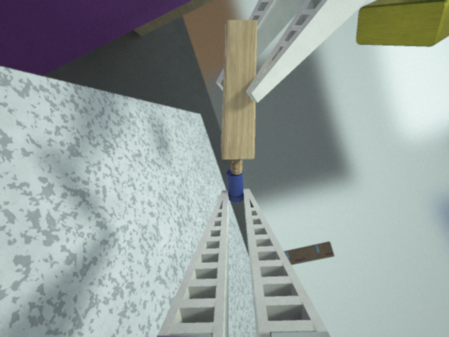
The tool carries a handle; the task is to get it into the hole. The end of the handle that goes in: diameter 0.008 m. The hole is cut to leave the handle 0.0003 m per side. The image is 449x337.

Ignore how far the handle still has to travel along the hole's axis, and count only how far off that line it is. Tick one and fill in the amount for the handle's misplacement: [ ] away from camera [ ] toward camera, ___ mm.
Toward camera, 3.1 mm

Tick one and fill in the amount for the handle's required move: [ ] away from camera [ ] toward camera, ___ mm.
Away from camera, 3.1 mm

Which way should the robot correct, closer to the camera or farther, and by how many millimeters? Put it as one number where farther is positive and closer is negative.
+3.1 mm

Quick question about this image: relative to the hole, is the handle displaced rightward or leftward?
It's displaced rightward.

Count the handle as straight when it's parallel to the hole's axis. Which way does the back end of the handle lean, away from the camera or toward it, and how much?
Toward the camera, 4 degrees.

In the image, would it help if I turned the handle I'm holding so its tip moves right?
Yes

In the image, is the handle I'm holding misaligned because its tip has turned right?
No
